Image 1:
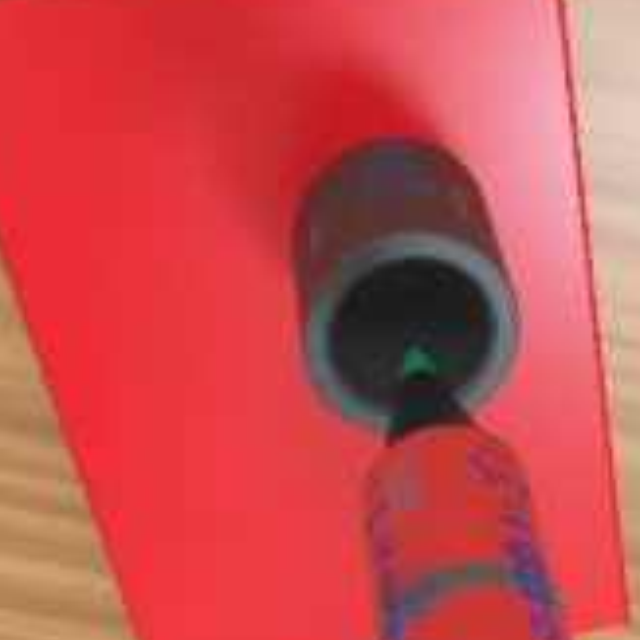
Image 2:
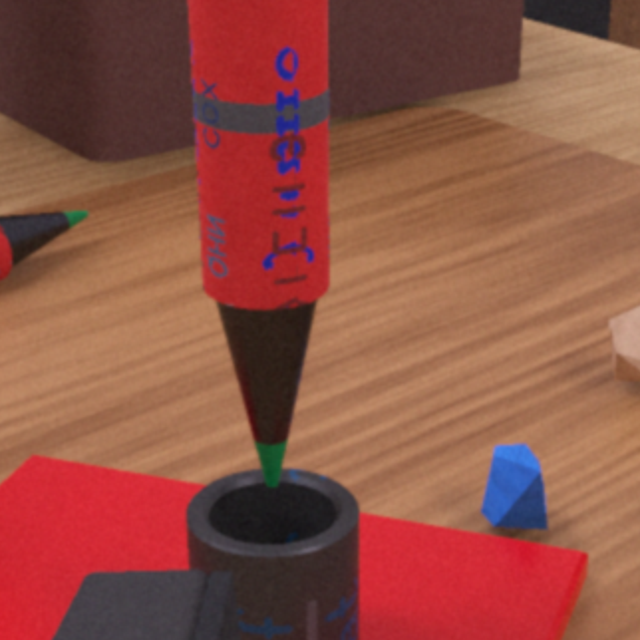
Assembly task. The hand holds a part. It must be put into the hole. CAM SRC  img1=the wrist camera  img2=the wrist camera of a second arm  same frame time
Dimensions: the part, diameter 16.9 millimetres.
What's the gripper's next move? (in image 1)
It's lined up and straight, so guide it straight in.
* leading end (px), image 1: (413, 356)
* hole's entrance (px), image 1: (410, 339)
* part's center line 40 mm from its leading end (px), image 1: (454, 554)
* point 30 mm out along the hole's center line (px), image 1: (438, 477)
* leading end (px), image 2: (272, 484)
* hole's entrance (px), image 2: (272, 508)
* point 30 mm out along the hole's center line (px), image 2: (267, 316)
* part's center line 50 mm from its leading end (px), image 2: (262, 142)
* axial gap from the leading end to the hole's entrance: 0.0040 m
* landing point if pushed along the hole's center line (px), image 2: (272, 508)
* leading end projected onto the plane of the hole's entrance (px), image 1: (410, 339)
